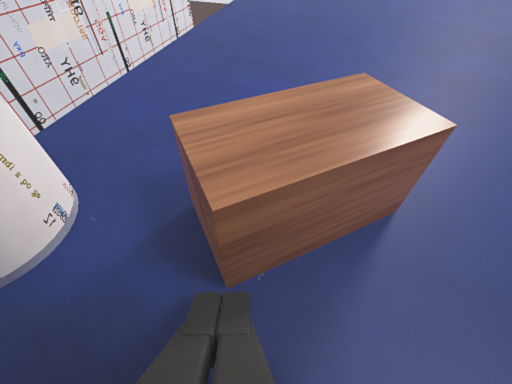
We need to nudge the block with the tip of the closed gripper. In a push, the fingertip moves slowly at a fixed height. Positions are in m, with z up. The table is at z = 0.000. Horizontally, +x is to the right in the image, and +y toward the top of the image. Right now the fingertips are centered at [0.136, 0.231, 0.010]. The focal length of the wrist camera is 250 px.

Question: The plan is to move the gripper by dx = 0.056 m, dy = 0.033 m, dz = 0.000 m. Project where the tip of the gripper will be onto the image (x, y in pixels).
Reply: [353, 229]

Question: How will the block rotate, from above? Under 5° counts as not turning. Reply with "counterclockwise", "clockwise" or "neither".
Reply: neither
